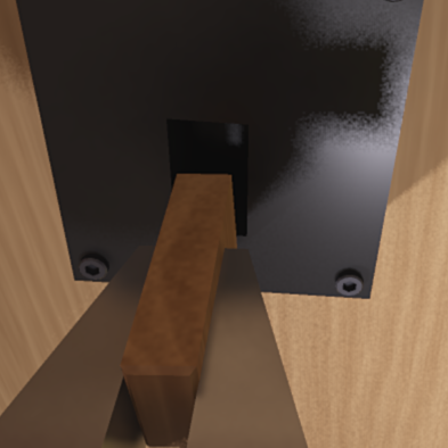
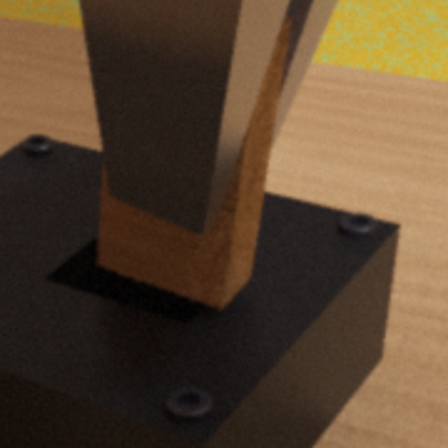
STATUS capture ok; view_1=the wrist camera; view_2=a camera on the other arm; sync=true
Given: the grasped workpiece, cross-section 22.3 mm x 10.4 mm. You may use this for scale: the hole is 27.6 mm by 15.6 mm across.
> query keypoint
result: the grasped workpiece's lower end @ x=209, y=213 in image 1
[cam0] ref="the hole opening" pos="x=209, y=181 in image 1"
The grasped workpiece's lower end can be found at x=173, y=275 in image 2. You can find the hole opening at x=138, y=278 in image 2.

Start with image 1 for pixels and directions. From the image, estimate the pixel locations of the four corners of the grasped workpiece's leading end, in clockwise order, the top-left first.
x=183, y=174, x=227, y=175, x=233, y=248, x=194, y=248
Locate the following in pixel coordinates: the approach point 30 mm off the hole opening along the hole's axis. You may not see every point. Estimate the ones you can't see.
x=178, y=285
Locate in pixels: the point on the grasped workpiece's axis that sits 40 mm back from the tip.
x=172, y=391
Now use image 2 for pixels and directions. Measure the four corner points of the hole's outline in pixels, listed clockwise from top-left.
x=42, y=279, x=94, y=237, x=235, y=277, x=187, y=324
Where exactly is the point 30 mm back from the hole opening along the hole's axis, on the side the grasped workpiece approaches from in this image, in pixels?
x=133, y=104
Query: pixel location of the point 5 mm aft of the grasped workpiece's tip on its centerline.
x=175, y=249
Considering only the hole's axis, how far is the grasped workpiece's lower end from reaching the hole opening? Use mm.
2.3 mm
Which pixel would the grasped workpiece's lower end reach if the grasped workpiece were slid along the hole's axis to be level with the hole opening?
x=173, y=287
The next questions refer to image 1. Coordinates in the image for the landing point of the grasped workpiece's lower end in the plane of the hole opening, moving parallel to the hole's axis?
x=211, y=207
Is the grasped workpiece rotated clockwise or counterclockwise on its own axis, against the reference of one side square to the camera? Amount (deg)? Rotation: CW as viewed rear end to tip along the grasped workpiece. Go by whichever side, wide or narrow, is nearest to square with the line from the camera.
Counterclockwise, 13°
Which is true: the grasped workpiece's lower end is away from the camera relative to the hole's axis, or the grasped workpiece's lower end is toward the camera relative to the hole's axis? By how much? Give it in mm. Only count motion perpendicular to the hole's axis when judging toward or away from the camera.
Away, 6.2 mm
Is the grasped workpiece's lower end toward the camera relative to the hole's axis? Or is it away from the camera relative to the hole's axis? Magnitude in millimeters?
Away, 6.2 mm
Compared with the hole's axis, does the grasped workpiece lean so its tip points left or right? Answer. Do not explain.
Left
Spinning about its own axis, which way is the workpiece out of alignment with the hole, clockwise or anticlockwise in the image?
It's out anticlockwise.
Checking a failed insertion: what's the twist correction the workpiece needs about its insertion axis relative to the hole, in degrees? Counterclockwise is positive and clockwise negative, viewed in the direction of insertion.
-3°
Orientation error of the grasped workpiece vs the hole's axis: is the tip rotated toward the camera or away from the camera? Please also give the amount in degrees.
Toward, 5°
